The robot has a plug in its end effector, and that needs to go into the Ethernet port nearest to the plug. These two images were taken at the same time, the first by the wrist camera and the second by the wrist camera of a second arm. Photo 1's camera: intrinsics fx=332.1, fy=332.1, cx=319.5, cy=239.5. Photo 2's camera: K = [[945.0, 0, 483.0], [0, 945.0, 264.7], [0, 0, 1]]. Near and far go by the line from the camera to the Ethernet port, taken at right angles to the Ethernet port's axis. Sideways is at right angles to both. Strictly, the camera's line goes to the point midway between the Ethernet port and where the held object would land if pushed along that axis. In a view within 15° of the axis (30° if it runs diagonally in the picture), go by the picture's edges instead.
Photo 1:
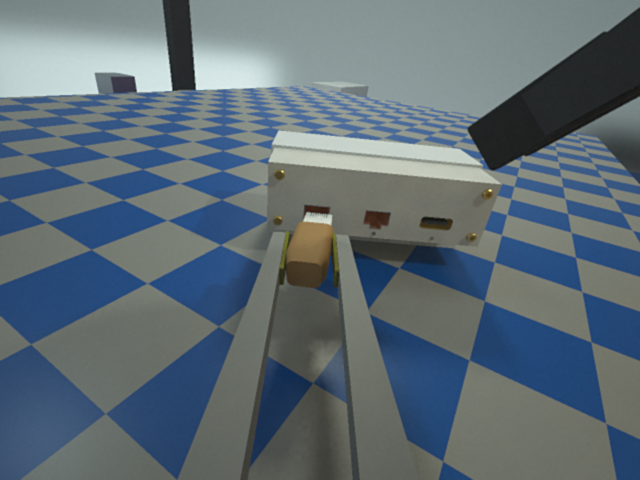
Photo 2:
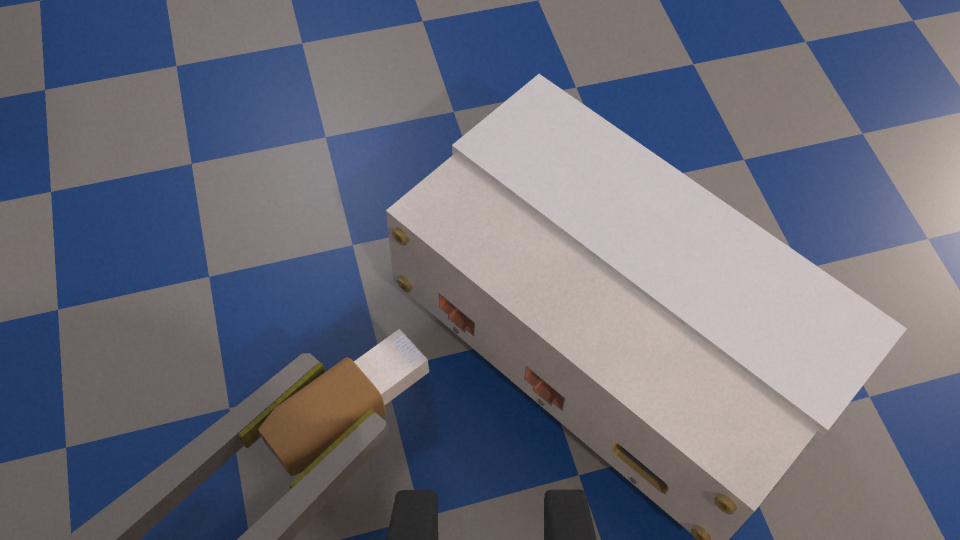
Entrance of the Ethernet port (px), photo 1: (316,212)
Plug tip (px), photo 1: (319,220)
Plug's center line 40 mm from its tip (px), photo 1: (305,270)
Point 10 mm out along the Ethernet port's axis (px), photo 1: (316,221)
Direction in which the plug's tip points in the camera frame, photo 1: [0.12, -0.49, 0.86]
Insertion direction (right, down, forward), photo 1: [0.00, -0.49, 0.87]
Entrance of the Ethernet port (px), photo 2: (456,314)
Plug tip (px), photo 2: (414,349)
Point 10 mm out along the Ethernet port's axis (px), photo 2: (430,339)
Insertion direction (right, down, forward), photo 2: [0.68, -0.62, 0.40]
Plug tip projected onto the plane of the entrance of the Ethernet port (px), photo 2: (459,309)
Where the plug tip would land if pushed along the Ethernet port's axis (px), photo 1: (319,205)

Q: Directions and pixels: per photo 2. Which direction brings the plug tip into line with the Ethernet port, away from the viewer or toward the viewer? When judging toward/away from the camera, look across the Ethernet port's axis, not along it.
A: Away

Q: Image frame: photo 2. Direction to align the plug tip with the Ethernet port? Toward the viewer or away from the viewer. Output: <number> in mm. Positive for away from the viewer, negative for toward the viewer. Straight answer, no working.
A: 4

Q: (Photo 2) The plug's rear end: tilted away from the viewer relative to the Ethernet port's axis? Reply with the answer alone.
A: Yes
